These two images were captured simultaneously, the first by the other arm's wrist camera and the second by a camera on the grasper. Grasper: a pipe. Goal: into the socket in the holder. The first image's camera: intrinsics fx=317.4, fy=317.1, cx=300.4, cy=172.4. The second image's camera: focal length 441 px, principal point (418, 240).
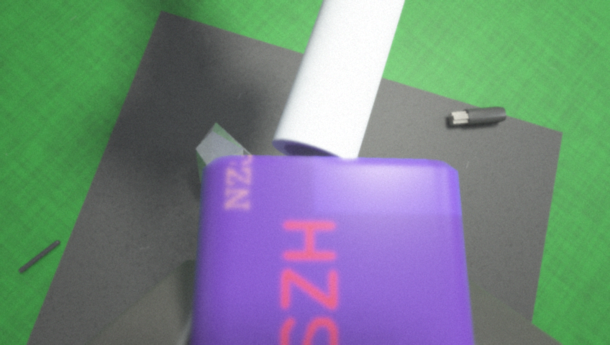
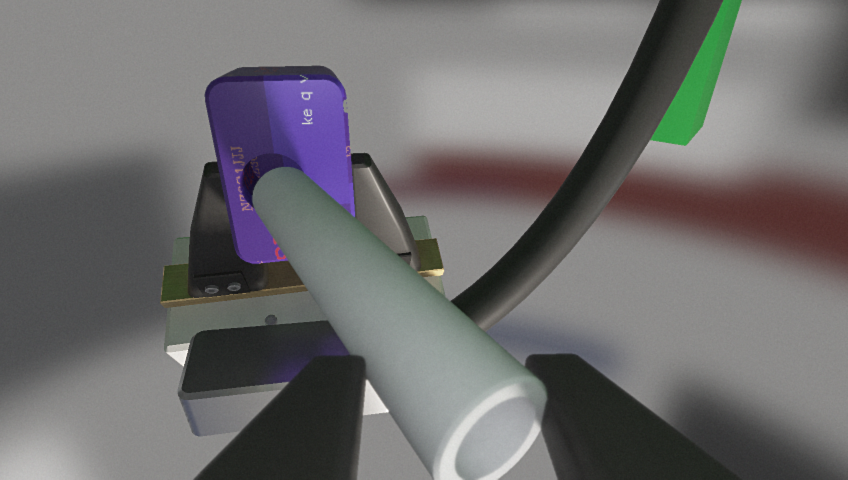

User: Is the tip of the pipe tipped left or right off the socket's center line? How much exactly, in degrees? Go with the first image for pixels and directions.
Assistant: Left, 18 degrees
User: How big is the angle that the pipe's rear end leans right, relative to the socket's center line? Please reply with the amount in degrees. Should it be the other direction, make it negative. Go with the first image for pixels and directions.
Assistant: +18
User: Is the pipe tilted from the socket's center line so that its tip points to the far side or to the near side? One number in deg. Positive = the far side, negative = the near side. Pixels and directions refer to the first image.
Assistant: +1
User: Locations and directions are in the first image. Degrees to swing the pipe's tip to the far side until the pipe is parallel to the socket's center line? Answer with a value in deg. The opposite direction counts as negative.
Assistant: -1
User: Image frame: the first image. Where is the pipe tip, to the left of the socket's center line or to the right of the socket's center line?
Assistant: Right
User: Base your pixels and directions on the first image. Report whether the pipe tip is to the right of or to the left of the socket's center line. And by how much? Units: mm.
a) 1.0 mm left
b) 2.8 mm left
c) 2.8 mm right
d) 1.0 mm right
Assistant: c
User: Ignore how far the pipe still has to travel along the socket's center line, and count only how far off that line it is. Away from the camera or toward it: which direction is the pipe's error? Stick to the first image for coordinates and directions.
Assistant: Toward the camera.
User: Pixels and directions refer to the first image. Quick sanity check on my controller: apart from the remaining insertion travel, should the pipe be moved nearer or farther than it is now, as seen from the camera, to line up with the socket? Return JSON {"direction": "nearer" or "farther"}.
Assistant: {"direction": "farther"}
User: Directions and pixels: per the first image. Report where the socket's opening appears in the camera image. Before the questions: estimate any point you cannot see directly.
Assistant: (296, 186)
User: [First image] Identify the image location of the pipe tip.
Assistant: (312, 156)
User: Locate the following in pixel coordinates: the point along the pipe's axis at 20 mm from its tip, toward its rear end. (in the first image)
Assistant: (343, 63)
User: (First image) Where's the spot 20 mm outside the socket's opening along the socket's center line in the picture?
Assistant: (298, 87)
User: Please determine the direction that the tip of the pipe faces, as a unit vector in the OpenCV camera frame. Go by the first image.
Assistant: [-0.31, 0.93, -0.18]
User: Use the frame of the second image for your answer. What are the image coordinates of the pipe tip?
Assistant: (285, 197)
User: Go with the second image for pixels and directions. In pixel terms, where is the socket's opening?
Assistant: (274, 185)
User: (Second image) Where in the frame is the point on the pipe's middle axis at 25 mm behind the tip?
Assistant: (317, 234)
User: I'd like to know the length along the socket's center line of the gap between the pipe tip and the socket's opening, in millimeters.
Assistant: 5.3 mm
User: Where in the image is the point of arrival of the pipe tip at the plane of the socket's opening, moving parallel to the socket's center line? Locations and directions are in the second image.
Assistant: (285, 190)
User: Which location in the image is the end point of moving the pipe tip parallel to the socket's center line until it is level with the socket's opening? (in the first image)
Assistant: (312, 184)
